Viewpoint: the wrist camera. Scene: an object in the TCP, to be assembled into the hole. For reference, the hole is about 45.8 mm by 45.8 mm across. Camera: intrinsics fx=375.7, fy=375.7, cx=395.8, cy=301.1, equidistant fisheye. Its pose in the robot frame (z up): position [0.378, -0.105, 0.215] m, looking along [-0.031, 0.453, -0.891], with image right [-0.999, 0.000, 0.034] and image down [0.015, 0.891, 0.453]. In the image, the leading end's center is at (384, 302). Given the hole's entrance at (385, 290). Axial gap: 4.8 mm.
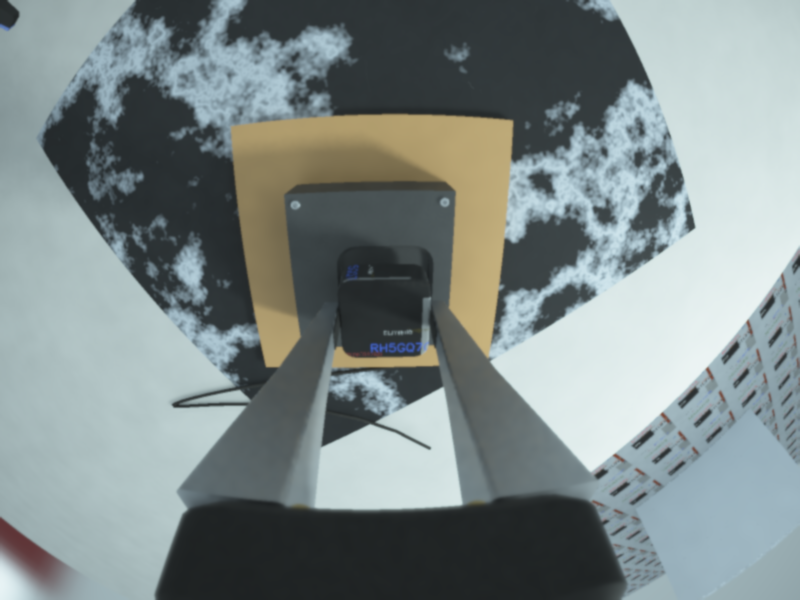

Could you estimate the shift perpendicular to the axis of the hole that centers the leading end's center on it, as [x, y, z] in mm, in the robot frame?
[-0.7, -4.4, 0.0]
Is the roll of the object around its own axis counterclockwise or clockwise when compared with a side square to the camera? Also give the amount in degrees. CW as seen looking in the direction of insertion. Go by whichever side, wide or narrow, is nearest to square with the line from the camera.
0°
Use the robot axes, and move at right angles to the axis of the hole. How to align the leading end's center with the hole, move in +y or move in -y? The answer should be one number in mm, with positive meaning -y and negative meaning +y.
4.4
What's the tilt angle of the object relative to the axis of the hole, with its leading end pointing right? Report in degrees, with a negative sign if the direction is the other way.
0
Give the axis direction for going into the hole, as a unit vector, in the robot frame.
[0.00, 0.00, -1.00]
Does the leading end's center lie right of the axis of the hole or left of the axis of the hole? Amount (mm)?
left, 0.7 mm
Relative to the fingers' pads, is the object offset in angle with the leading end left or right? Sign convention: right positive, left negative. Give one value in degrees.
0
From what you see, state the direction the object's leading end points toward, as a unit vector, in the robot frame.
[0.00, 0.00, -1.00]
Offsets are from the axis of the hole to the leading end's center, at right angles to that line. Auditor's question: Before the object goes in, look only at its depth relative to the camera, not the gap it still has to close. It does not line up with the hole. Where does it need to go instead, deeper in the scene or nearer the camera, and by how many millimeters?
Nearer the camera, 4.4 mm
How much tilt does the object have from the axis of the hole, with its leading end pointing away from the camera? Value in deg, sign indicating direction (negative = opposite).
0
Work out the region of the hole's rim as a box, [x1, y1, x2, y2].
[339, 249, 430, 328]
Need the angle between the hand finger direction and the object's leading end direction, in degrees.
0°
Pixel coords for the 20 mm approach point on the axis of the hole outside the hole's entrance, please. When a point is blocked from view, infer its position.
(385, 308)
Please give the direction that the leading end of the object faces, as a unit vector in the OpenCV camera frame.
[-0.04, -0.45, 0.89]
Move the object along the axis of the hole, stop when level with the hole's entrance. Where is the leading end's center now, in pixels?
(384, 298)
